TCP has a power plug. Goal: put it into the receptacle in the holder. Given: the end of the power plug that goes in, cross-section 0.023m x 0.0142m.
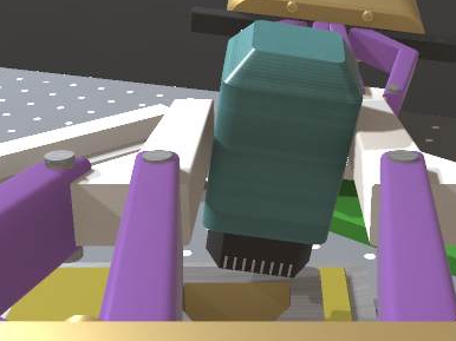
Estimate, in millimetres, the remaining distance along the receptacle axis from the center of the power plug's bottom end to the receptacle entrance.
7.1 mm

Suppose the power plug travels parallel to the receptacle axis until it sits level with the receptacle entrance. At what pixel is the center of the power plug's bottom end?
[257, 279]

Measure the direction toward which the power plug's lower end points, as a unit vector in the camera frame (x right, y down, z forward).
[-0.16, 0.84, 0.52]

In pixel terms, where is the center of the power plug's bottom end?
[257, 251]

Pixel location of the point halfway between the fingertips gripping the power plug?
[279, 122]

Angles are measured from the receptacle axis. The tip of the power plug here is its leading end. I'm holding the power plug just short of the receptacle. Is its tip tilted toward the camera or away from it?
Away from the camera.

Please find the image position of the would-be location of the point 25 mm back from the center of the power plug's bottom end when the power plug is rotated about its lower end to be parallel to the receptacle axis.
[256, 146]

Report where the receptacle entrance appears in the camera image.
[235, 301]

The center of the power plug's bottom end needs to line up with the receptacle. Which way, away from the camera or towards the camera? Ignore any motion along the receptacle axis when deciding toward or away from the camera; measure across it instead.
Towards

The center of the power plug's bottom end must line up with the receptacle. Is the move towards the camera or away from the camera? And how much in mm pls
8.7 mm towards

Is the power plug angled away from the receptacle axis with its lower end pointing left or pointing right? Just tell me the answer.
Left

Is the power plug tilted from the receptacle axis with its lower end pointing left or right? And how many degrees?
8.5° left
